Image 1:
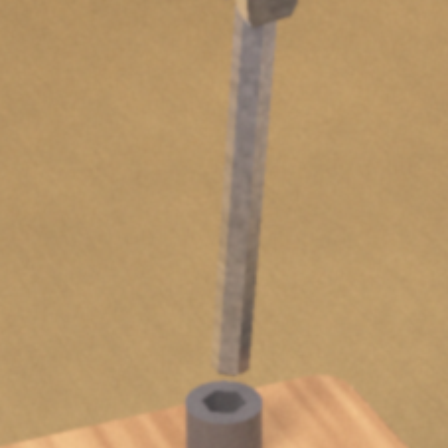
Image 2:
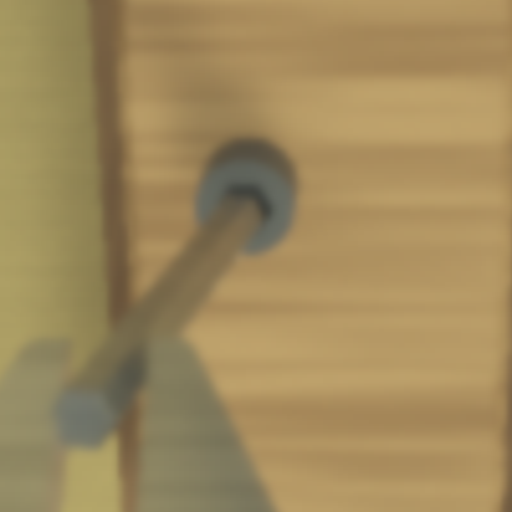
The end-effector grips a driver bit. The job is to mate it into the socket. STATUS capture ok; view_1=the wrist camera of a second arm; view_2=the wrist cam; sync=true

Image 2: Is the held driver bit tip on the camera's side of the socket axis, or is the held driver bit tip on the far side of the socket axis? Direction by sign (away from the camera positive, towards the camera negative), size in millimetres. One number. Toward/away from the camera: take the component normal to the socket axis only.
-0.6
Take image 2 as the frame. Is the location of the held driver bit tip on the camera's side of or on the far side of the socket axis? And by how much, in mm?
camera's side, 0.6 mm
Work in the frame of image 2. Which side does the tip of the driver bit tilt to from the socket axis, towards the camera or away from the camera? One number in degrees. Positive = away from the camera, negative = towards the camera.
5
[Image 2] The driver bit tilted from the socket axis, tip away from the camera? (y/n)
yes
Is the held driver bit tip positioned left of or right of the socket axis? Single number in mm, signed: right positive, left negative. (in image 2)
-0.3
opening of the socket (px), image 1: (224, 401)
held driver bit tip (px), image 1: (229, 369)
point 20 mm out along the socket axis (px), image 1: (223, 200)
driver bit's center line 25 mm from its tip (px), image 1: (250, 91)
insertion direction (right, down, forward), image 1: [-0.02, 0.82, 0.58]
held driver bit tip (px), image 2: (238, 217)
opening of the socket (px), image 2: (244, 209)
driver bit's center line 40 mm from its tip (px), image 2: (83, 418)
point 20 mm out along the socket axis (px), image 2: (218, 327)
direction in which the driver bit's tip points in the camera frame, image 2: [0.19, -0.32, 0.93]
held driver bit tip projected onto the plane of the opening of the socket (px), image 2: (242, 200)
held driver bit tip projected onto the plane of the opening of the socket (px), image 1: (229, 399)
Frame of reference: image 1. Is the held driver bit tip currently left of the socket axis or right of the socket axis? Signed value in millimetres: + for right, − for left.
0.5
